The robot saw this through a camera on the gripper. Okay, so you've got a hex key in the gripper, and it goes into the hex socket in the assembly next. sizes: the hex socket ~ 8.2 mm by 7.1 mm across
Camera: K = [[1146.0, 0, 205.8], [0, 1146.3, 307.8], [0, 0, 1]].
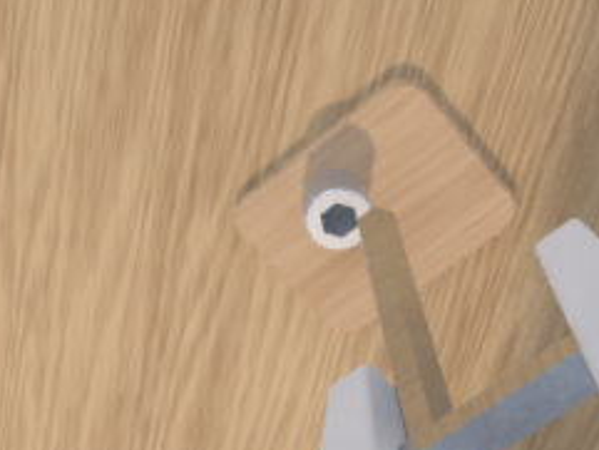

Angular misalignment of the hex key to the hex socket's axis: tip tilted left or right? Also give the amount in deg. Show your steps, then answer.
Tip at x=376, y=224
50 mm back along its center line: x=419, y=385
If it were straight, that would be at x=422, y=388
The difference has a component of 2.1 px left
At about 7.48 px/mm, that's 2.1 / 7.48 = 0.3 mm
Its rear end leans asin(0.3 / 50) = 0° that way
Answer: 0 degrees

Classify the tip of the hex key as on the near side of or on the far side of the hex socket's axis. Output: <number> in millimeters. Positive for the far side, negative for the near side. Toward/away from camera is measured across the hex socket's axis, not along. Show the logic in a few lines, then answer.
Tip at x=376, y=224, hex socket at x=339, y=220
Gap along the axis ≈ 28.3 mm
Pushed straight in, it lands at x=358, y=159
Its miss has a component of 54.5 px to the near side
Scale that way ≈ 4.58 px/mm
Offset = 54.5 / 4.58 = 11.9 mm
Answer: -11.9

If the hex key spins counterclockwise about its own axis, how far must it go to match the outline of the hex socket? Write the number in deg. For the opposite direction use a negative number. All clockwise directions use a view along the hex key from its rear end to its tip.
0

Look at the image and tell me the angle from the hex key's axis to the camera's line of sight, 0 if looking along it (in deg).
27

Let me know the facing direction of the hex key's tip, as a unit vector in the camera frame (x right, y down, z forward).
[0.01, -0.50, 0.87]

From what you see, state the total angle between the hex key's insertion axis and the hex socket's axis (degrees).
1
